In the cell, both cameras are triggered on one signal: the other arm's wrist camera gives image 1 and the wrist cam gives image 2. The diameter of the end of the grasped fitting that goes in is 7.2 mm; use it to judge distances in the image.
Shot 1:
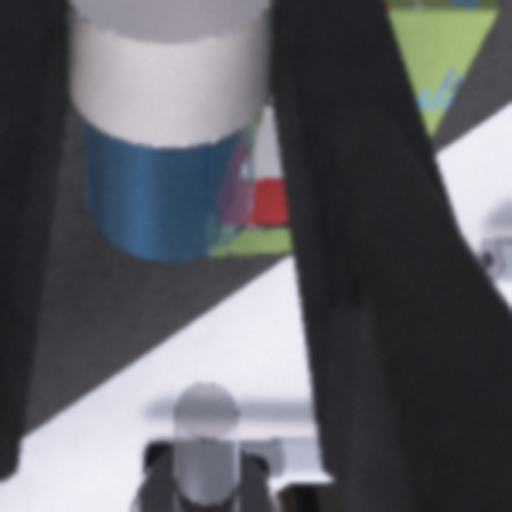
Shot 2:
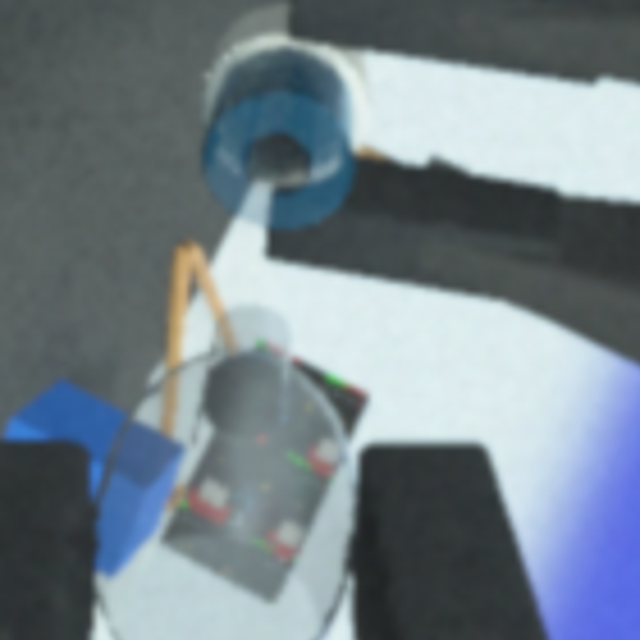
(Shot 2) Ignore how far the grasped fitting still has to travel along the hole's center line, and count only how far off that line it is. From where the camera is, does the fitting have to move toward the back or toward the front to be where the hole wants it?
front

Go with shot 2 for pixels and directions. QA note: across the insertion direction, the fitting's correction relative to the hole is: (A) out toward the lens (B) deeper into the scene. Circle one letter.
A

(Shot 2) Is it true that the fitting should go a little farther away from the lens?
No
